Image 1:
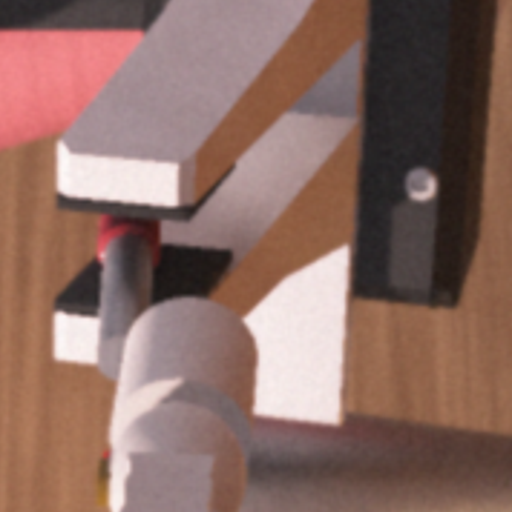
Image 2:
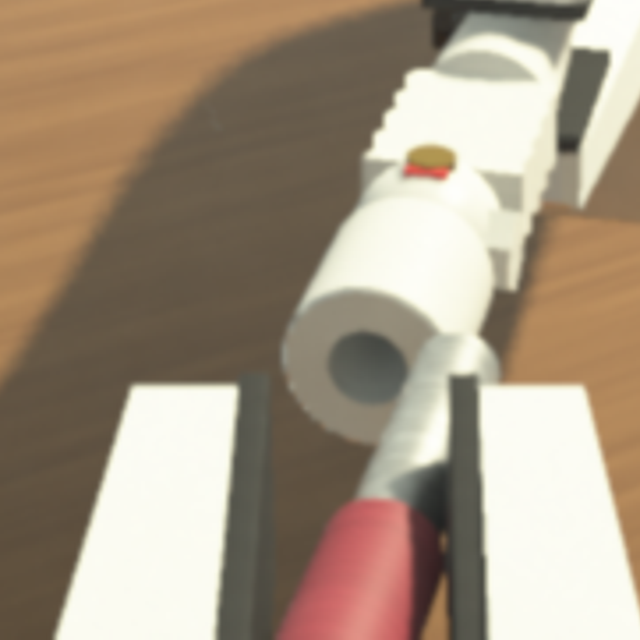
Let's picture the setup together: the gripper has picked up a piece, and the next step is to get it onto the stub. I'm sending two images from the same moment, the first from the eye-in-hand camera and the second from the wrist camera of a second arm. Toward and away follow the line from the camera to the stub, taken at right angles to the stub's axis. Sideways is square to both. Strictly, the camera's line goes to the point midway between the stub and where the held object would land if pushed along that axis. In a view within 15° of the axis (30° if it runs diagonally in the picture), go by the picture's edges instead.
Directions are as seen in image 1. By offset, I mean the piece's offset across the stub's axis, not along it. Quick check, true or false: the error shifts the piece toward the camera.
True

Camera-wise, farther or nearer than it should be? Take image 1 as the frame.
Nearer

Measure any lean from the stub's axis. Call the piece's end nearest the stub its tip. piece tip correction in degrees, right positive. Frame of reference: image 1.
-4

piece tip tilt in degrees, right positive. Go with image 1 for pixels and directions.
4

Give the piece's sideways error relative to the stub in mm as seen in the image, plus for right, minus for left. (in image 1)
+6 mm

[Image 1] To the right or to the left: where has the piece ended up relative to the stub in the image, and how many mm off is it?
To the right, 6 mm

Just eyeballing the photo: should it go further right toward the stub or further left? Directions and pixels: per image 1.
It should go further left.
